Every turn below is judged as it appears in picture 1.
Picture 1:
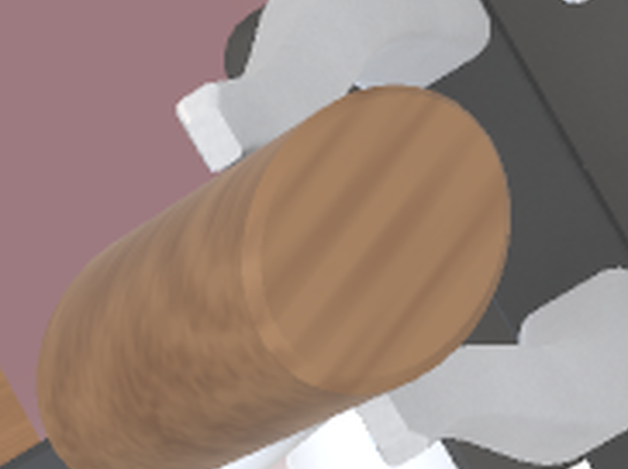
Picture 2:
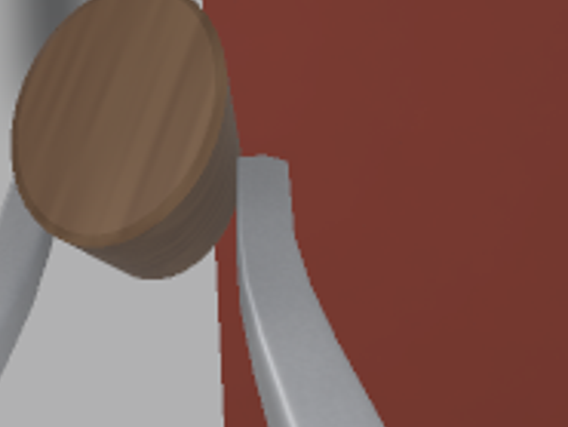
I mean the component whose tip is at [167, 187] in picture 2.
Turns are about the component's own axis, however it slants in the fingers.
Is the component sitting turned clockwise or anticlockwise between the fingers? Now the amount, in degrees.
anticlockwise, 19 degrees

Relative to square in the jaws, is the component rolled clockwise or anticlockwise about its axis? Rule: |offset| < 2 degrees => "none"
anticlockwise
